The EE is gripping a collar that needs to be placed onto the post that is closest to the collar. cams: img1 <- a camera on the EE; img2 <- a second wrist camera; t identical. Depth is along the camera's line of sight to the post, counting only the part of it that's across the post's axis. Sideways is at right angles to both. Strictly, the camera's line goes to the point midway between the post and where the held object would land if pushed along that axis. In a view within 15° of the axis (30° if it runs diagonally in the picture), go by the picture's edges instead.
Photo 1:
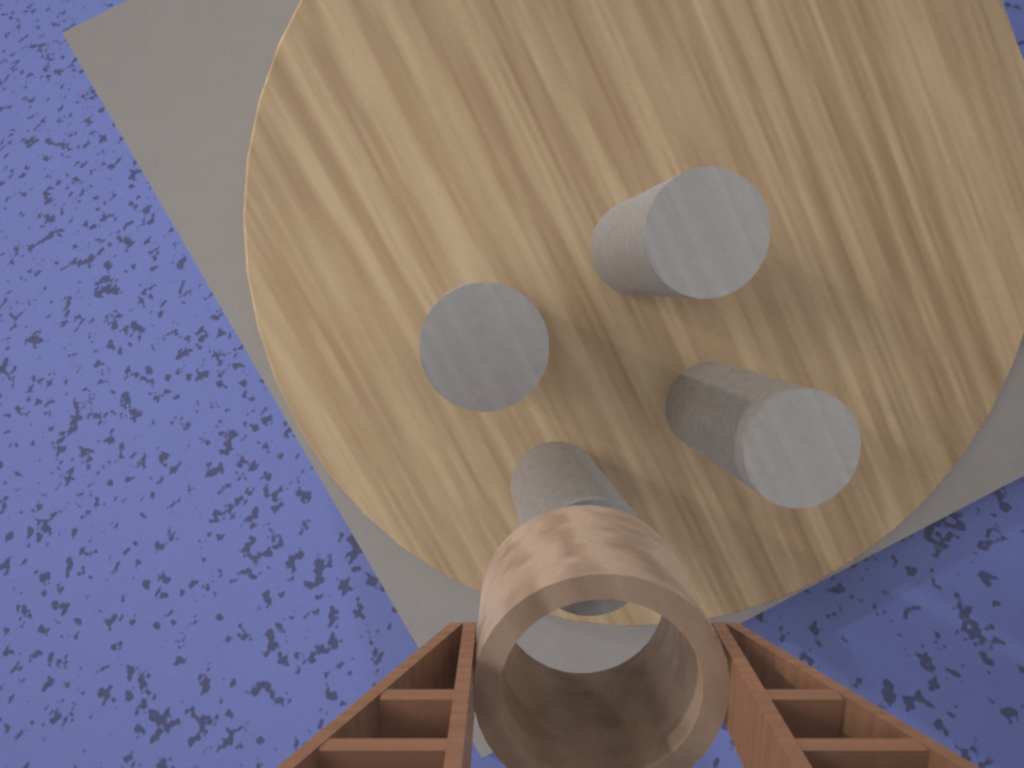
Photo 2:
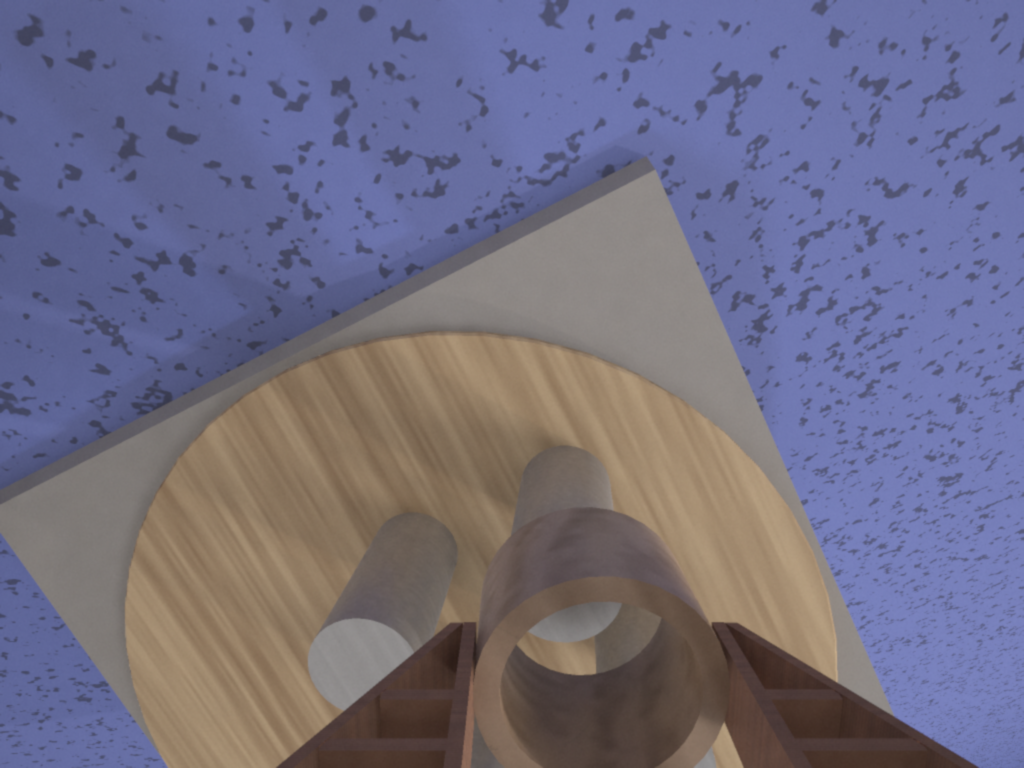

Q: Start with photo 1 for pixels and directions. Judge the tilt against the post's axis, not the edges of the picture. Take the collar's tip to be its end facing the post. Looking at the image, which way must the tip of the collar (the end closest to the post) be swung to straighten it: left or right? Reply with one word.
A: left

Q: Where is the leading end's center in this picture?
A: [583, 600]

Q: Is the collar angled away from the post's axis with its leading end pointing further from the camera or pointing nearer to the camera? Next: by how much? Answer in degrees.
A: nearer, 1°

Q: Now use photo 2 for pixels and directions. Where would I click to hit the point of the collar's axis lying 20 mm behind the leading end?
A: [601, 694]

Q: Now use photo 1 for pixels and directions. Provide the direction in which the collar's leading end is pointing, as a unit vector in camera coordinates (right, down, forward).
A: [0.00, -0.20, 0.98]

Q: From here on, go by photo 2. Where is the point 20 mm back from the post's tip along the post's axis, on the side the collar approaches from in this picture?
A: [560, 677]

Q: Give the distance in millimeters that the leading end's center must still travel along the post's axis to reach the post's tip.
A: 8 mm

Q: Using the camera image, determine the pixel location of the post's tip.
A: [562, 589]

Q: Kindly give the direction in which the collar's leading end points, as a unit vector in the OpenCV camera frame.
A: [0.00, -0.20, 0.98]

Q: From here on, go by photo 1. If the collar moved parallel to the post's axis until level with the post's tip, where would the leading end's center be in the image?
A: [573, 577]

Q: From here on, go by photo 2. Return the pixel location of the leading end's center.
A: [583, 602]

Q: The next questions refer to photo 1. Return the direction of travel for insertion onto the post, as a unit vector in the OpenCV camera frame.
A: [-0.09, -0.14, 0.99]

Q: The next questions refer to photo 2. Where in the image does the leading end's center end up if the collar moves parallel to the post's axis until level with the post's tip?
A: [582, 573]

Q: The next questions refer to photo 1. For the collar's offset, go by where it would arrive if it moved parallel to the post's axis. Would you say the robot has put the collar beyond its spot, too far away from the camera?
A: Yes

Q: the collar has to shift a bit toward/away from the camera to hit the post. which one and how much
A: toward, 1 mm

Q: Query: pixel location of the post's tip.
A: [592, 558]
